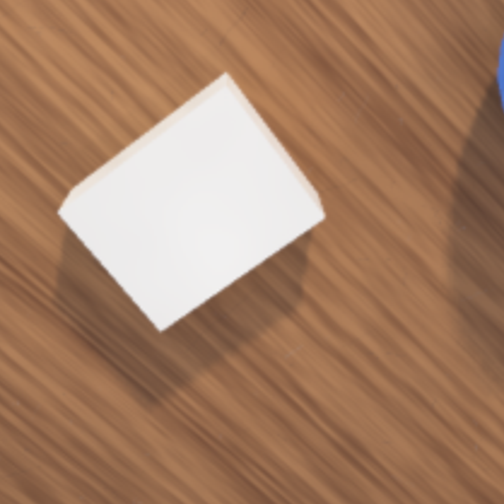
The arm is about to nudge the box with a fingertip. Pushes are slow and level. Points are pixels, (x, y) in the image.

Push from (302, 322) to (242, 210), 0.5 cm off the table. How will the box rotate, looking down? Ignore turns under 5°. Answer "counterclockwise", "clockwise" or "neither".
counterclockwise
